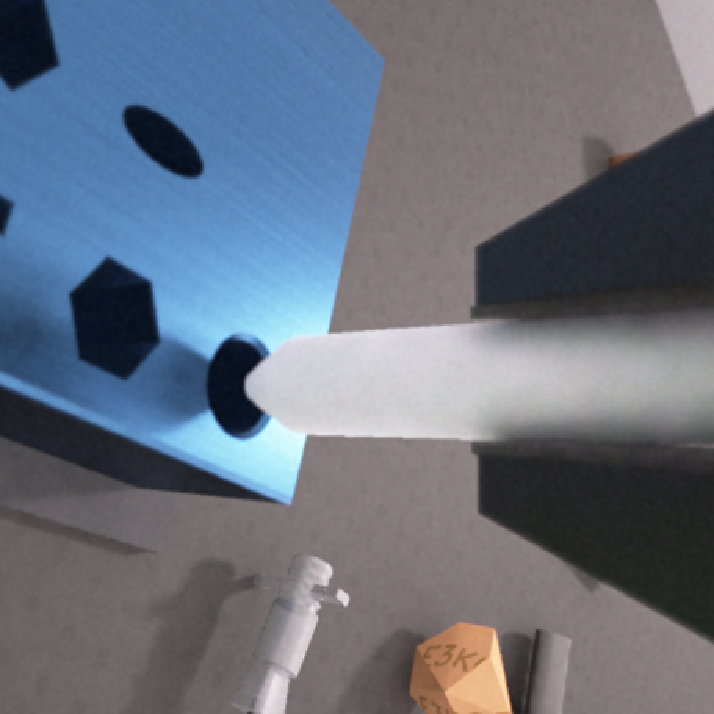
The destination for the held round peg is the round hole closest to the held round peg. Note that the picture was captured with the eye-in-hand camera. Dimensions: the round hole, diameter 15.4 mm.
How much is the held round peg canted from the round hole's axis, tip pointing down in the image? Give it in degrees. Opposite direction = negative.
0
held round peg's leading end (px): (255, 386)
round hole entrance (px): (243, 386)
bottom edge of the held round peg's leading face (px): (255, 400)
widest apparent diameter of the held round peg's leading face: 28 px
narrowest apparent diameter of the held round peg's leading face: 18 px
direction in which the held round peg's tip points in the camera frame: [-0.69, 0.02, 0.72]
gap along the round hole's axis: 2 mm
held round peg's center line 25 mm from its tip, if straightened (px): (390, 384)
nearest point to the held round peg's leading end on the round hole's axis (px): (255, 386)
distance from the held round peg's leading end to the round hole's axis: 0 mm
